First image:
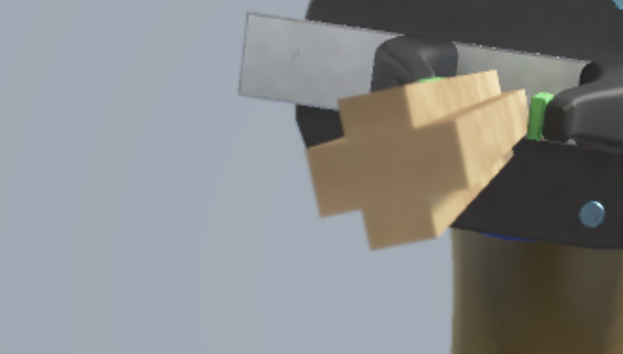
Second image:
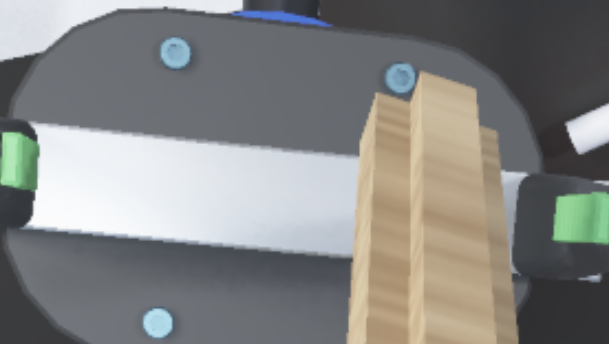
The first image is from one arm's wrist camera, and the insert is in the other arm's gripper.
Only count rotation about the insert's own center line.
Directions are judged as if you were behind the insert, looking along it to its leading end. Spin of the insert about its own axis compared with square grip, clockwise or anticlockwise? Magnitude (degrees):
Clockwise, 20°
